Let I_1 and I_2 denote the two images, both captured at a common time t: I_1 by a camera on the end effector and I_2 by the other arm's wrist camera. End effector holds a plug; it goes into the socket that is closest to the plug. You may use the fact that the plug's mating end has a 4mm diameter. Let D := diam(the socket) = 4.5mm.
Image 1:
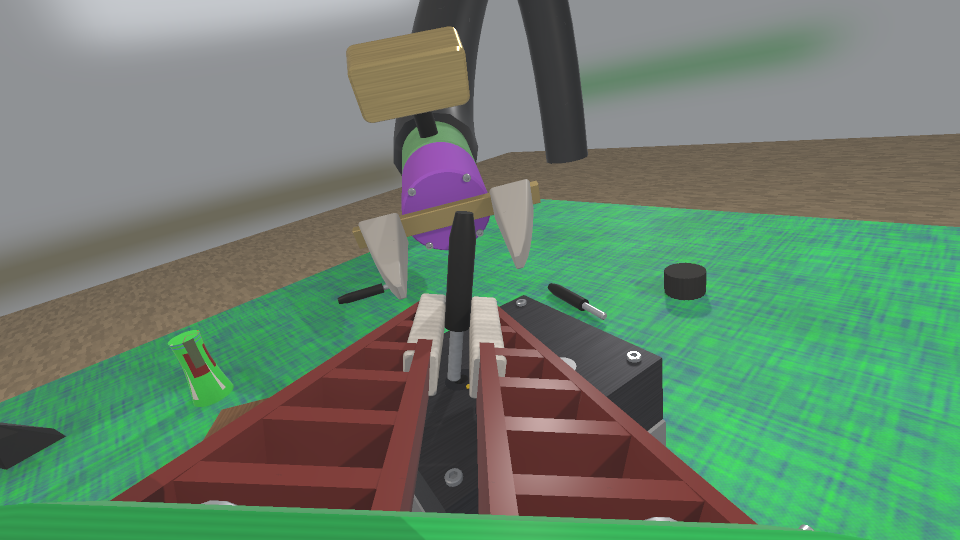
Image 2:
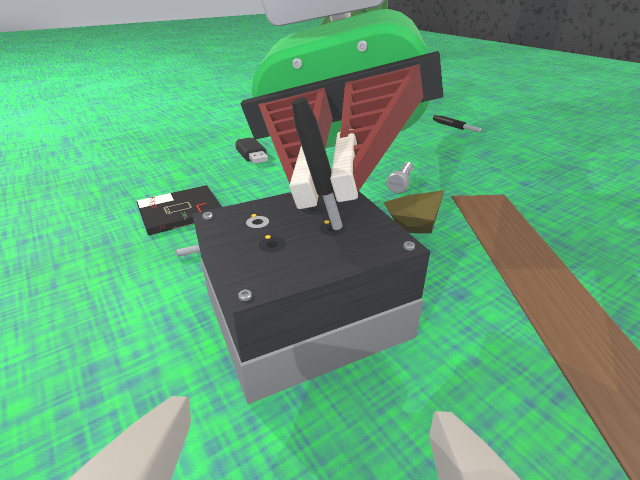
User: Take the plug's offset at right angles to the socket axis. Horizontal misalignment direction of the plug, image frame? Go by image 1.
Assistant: left
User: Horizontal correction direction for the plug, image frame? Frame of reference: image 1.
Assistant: right
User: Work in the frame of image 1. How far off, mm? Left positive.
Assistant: 2.2 mm
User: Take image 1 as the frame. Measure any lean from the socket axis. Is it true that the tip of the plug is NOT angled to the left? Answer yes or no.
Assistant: no
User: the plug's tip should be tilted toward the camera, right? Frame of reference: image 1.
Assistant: no
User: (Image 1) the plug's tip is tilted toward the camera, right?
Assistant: yes
